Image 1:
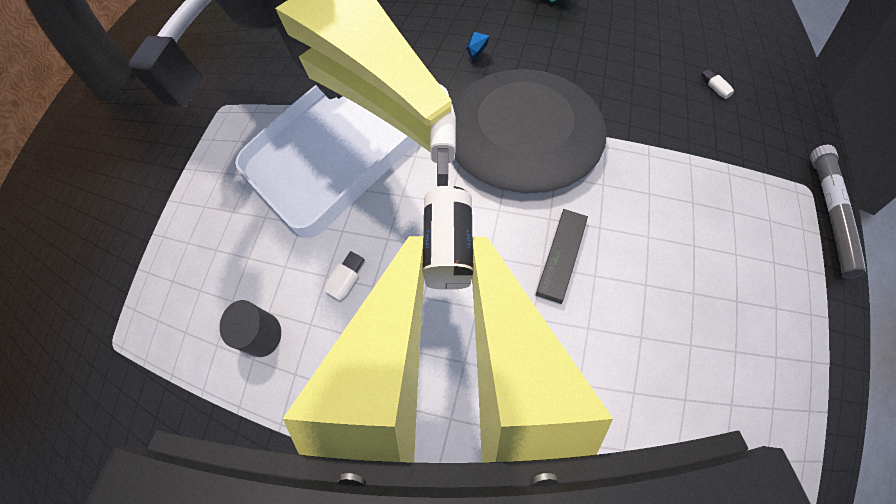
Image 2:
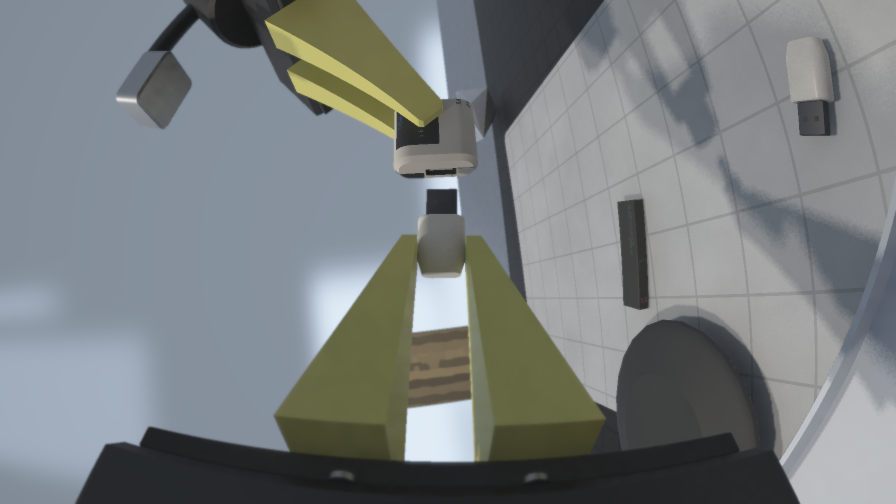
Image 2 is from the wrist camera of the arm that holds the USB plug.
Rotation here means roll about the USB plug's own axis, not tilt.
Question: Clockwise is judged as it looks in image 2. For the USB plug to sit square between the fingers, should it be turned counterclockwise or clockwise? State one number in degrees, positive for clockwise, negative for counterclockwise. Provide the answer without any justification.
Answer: 3
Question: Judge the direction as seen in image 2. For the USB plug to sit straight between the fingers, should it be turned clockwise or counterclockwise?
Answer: clockwise
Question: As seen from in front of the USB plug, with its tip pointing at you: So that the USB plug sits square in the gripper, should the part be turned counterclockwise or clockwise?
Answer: counterclockwise
